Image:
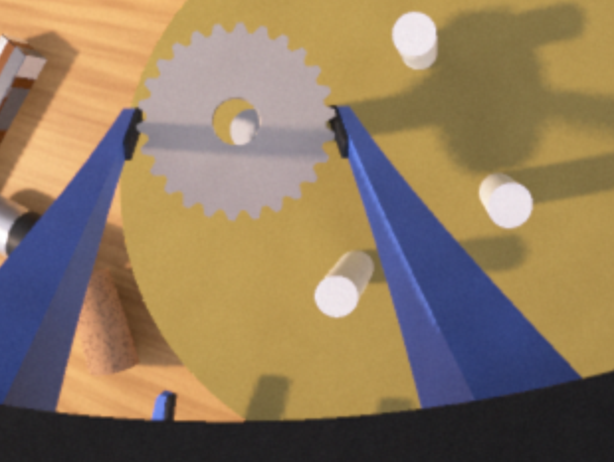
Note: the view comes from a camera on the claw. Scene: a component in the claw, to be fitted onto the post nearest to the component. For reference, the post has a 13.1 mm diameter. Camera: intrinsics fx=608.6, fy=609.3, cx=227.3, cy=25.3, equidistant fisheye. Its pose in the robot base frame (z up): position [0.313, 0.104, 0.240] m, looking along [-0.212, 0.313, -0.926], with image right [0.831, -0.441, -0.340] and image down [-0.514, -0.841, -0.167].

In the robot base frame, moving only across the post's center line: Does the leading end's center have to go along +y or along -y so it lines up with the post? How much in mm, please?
-y, 2.4 mm

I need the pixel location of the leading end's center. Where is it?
(236, 122)

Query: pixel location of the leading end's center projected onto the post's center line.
(239, 129)

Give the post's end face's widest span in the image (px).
42 px

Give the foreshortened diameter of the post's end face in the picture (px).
40 px

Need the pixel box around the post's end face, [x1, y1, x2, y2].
[230, 109, 270, 151]

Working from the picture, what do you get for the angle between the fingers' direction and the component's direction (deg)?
27 degrees

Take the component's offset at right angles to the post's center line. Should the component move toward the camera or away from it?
toward

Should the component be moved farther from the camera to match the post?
No

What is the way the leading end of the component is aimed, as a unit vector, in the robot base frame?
[-0.30, 0.14, -0.95]

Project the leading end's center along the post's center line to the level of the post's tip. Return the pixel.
(247, 122)

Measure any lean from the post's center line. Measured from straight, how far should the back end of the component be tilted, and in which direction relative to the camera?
19°, away from the camera

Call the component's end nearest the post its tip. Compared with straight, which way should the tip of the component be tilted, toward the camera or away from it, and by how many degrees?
Toward the camera, 19°

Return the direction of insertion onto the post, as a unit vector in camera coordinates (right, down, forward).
[0.34, 0.17, 0.93]

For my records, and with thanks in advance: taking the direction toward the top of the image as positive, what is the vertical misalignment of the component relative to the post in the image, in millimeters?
+2.3 mm

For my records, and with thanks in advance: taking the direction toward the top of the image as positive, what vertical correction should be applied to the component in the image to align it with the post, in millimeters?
-2.3 mm

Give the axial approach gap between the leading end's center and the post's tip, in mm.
10.8 mm

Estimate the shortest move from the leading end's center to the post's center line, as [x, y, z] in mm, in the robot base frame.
[-0.3, -2.4, 0.0]

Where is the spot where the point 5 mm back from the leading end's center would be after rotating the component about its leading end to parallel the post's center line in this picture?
(230, 121)

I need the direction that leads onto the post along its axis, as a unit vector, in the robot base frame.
[0.00, 0.00, -1.00]

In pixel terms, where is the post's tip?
(250, 130)

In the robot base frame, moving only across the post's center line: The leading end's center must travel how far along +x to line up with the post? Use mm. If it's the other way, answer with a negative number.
-0.3

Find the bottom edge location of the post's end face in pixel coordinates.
(249, 151)
